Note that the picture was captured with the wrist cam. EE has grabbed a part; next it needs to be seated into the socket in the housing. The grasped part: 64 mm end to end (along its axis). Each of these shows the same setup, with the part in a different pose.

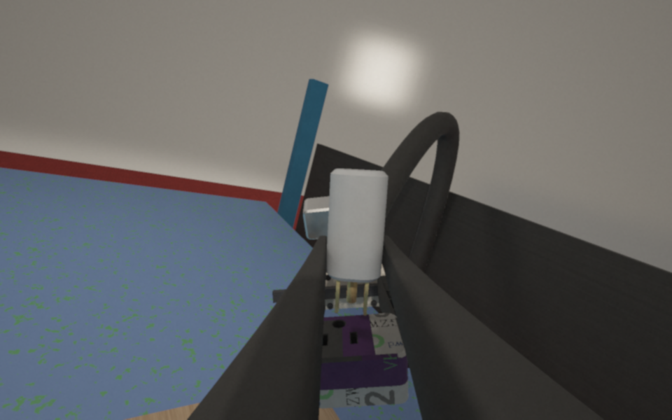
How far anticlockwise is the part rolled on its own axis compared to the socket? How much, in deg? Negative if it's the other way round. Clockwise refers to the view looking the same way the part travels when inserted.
-4

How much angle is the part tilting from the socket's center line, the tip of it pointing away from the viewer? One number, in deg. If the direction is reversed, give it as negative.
-7

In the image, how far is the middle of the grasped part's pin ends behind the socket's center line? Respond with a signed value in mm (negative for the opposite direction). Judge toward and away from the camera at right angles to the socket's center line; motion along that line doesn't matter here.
+8

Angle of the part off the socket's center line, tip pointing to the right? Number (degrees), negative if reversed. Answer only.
-7
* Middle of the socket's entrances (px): (339, 331)

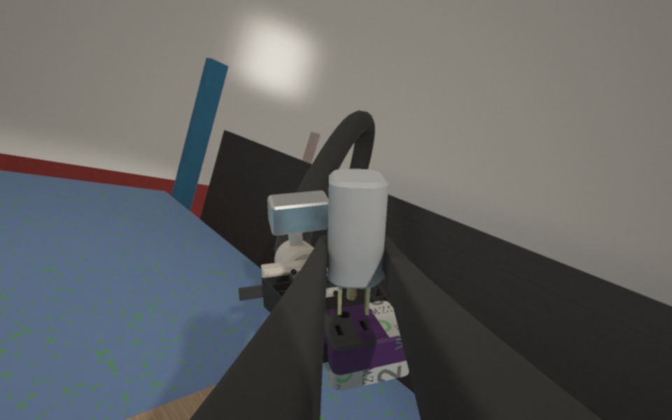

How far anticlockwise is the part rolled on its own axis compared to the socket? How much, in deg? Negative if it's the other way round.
-16

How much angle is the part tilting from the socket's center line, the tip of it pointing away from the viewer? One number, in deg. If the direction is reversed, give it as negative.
0

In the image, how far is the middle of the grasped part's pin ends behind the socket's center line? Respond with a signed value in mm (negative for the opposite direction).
-2

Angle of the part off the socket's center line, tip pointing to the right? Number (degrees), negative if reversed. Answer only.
-1
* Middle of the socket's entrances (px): (348, 321)

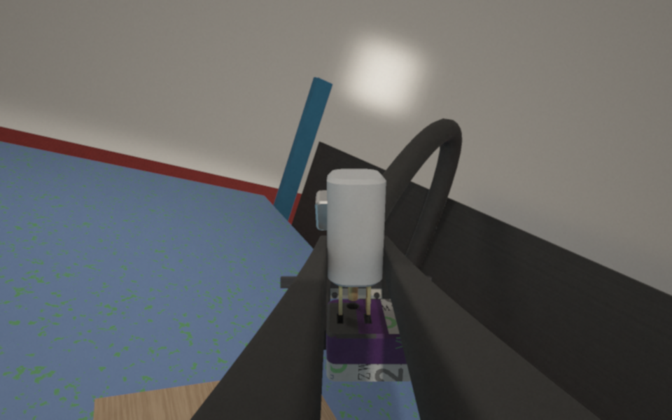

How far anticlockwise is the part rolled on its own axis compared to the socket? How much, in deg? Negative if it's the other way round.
0

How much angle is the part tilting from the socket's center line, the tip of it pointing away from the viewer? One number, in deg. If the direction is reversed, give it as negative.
0

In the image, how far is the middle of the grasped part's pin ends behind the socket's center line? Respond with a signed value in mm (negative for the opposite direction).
0

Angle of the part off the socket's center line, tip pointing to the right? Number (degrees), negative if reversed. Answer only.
0
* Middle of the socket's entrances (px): (353, 312)

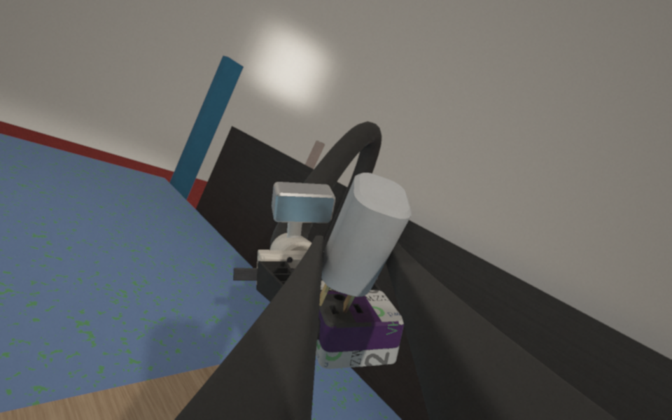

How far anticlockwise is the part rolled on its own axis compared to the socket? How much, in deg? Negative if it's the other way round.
-16

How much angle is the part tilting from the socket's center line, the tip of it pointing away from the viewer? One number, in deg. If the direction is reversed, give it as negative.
+14

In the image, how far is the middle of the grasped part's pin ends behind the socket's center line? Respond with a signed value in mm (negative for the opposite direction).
-2

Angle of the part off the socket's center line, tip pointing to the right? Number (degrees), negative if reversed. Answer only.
-13
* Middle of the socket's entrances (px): (343, 303)

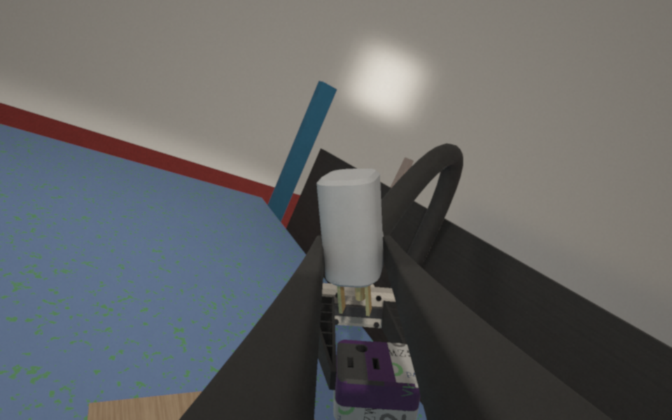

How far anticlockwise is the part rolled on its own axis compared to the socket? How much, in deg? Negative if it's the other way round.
-16

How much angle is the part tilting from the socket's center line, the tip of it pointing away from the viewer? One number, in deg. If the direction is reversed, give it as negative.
+2

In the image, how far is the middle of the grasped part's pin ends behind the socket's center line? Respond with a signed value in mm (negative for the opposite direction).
-4

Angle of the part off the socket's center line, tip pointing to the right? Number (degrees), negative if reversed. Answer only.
+9
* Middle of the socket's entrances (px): (362, 355)

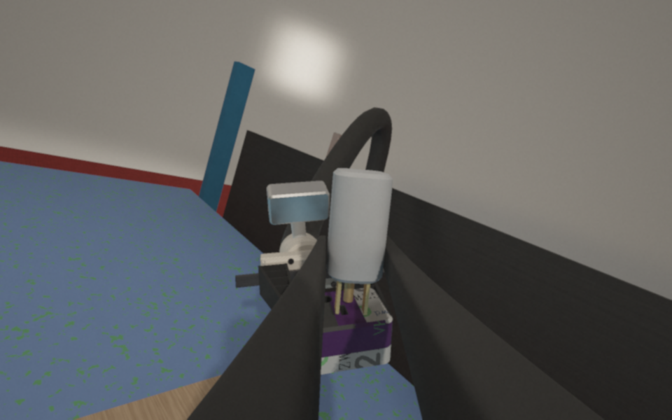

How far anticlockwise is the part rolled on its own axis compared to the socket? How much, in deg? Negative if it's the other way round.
-9

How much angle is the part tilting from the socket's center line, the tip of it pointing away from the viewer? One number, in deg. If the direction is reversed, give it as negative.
-7

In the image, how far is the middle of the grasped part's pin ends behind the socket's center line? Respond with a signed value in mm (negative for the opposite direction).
-5

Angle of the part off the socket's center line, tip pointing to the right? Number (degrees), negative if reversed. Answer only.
-4
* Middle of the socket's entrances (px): (328, 305)

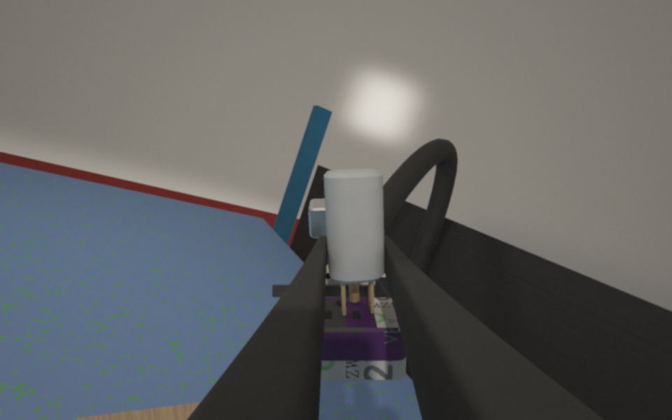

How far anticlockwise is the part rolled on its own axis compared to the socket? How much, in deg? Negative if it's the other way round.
+4

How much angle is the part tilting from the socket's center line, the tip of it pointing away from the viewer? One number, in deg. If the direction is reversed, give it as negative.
-1

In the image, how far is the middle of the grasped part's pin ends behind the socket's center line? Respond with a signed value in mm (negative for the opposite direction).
+1

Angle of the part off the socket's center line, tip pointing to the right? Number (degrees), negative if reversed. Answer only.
+2
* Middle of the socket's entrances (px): (342, 308)

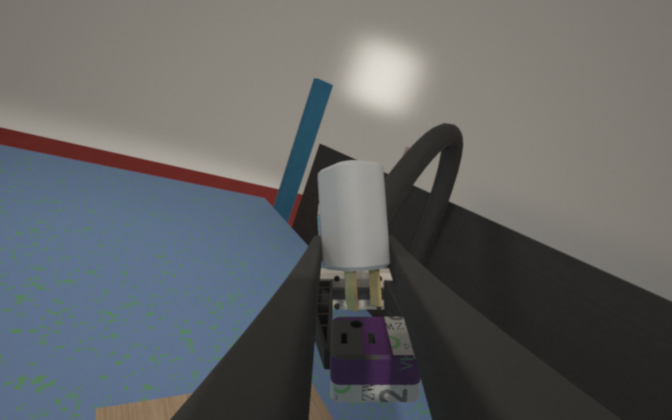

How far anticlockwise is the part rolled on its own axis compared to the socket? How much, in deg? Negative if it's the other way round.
+32

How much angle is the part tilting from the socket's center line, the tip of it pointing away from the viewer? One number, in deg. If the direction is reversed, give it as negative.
-20

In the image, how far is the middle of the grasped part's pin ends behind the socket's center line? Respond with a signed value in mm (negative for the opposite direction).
-6

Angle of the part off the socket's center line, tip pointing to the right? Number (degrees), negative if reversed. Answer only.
+5
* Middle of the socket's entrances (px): (357, 331)
